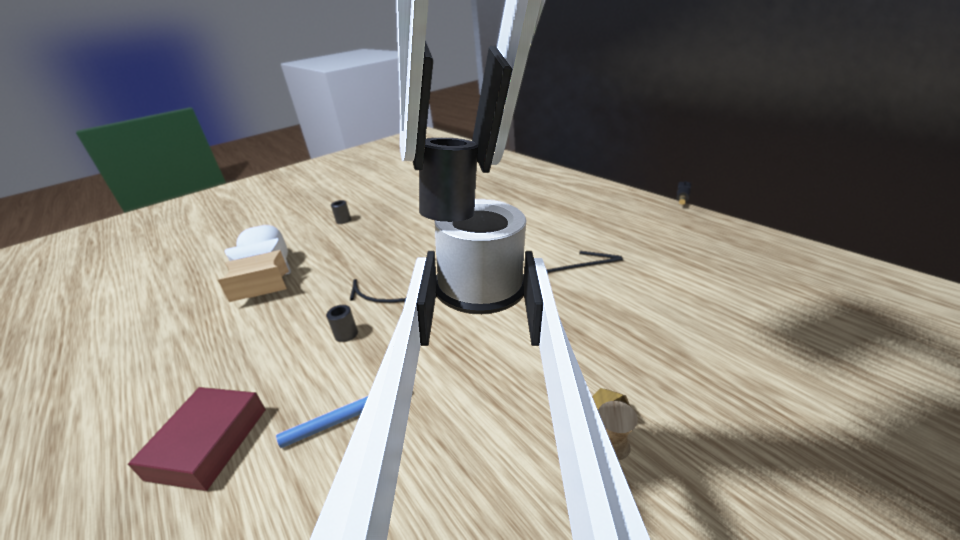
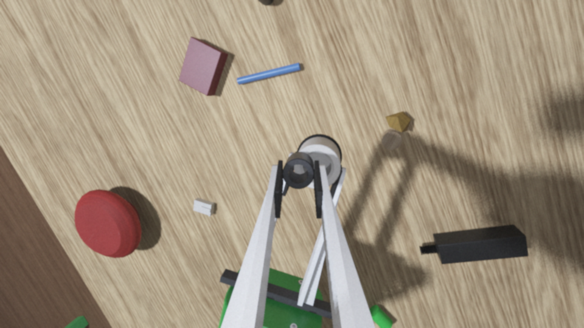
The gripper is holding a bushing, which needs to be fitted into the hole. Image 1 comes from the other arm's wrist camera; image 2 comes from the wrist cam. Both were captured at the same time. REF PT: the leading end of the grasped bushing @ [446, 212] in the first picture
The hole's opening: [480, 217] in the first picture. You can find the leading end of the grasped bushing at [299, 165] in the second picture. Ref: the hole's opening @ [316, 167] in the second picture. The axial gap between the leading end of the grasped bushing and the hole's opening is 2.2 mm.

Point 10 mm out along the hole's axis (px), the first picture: [480, 185]
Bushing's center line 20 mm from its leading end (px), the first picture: [448, 142]
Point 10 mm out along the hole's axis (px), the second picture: [315, 172]
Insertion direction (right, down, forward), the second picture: [0.15, -0.29, 0.94]
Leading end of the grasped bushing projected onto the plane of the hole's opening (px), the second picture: [300, 164]
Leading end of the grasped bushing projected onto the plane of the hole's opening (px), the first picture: [447, 218]

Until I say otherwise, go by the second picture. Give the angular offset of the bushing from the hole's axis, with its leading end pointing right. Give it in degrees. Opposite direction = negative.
-3

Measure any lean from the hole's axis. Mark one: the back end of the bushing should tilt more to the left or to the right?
left

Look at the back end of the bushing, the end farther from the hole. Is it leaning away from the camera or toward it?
Toward it

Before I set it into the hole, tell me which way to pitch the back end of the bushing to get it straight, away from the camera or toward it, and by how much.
Away from the camera by 6°

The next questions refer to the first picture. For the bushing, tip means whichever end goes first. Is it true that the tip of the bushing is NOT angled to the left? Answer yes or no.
no

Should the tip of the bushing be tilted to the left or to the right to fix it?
The tip should be tilted to the right.

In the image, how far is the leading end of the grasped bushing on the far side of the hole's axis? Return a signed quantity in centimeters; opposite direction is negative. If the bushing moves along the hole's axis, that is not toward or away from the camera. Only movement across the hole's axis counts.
-0.07

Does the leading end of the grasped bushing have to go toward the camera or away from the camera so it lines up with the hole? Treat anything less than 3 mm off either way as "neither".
neither
